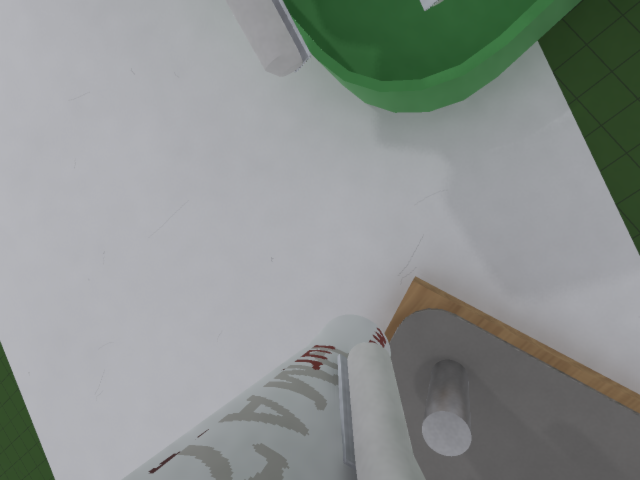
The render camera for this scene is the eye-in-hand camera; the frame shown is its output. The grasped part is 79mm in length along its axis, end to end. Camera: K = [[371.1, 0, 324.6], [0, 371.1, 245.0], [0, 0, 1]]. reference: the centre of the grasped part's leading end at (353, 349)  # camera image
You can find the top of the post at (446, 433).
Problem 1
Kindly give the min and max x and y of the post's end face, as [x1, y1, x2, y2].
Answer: [422, 411, 471, 456]

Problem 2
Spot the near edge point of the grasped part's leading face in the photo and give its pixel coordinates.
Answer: (363, 316)

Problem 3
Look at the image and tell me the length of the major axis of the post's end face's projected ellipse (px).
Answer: 52

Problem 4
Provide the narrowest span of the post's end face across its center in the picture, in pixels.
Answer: 42

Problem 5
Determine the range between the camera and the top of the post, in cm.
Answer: 9.2 cm

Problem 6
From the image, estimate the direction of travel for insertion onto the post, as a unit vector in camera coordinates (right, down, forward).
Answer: [0.34, -0.11, 0.93]

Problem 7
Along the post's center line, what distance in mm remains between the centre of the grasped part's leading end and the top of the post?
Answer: 0.5 mm

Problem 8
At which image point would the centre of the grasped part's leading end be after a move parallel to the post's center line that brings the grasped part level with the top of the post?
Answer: (354, 348)

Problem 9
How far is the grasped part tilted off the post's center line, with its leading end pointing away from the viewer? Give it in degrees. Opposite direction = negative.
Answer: -2.2

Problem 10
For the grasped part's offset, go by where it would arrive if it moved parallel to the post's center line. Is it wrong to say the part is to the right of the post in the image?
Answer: Yes

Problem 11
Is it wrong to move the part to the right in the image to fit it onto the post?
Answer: No

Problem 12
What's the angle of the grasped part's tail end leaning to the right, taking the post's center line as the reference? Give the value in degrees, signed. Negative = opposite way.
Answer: +1.4

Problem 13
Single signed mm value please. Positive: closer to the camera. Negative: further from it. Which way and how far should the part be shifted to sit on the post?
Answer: -10.2

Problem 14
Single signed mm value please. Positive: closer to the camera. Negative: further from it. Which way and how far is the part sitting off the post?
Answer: 10.2
